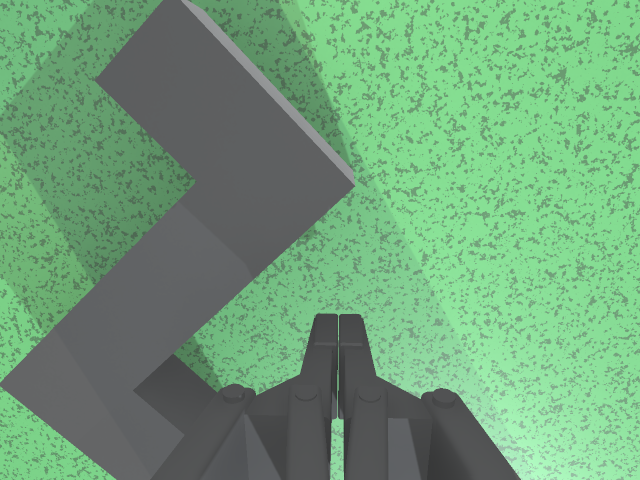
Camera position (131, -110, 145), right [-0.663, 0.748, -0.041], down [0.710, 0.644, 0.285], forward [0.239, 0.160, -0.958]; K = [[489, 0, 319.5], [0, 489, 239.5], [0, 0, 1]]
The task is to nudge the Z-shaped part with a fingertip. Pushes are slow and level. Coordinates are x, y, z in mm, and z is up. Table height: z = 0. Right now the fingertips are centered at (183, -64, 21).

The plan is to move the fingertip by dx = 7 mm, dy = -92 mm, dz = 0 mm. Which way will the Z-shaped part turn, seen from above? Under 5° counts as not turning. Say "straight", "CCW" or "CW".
CCW

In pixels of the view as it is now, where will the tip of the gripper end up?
(55, 148)

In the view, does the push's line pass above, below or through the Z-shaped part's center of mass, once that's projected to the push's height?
Above it
